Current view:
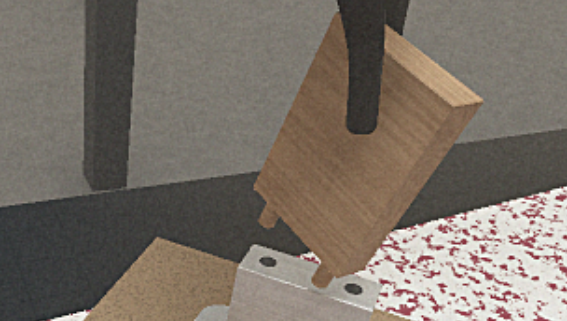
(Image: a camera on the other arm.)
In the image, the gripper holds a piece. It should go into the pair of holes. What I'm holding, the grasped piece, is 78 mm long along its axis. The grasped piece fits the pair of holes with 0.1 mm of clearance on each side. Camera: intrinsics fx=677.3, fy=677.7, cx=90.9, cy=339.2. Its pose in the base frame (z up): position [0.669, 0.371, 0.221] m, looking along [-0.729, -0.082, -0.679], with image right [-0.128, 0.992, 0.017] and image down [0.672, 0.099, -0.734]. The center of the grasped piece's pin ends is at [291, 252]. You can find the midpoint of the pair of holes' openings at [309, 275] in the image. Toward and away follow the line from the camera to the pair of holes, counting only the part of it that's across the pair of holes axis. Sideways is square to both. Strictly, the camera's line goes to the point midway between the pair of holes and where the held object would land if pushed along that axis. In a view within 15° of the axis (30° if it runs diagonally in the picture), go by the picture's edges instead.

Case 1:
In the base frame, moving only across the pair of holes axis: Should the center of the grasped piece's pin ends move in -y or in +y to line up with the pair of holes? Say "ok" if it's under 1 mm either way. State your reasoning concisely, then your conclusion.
Move right ≈ 8.5 mm, along [0.24, 0.97, 0.00]
Move away from the camera ≈ -1.5 mm, along [-0.97, 0.24, 0.00]
y: 8.5 × 0.97 + -1.5 × 0.24 = 7.9 mm
Final answer: +y
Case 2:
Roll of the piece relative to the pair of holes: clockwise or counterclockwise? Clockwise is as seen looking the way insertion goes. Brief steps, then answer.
Across its tip, its midline runs from [261, 218] to [324, 289]
Matched to the pair of holes, that would run from [245, 228] to [339, 277]
So it's rolled about 31° clockwise
Final answer: Clockwise
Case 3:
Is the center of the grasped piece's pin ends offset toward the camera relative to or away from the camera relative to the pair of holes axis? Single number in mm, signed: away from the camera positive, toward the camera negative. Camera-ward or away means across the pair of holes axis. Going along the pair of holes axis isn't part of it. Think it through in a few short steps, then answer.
Tip at [291, 252], pair of holes at [309, 275]
Gap along the axis ≈ 6.8 mm
Pushed straight in, it lands at [287, 267]
Its miss has a component of 2.4 px away from the camera
Scale that way ≈ 1.55 px/mm
Offset = 2.4 / 1.55 = 1.5 mm
Final answer: 1.5
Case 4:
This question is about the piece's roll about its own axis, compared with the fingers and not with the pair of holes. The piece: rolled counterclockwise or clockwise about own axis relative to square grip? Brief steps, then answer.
Across its tip, its midline runs from [261, 218] to [324, 289]
Square in the fingers, that would run from [245, 228] to [339, 277]
So it's rolled about 31° clockwise
Final answer: Clockwise
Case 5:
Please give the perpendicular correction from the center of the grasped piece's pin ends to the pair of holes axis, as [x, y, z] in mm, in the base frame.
[3.6, 7.9, 0.0]
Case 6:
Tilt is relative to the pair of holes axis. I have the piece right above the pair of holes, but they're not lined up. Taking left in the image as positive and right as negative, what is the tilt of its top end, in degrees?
-12°
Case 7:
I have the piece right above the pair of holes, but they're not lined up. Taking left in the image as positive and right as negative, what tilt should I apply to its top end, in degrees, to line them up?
12°
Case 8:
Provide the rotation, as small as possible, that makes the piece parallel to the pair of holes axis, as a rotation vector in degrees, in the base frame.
[11, -7, 0]
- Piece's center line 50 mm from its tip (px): [357, 138]
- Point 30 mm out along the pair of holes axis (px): [330, 204]
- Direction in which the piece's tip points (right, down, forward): [-0.19, 0.61, 0.77]
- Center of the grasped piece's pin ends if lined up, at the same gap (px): [314, 260]
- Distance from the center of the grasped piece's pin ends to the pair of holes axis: 8.7 mm
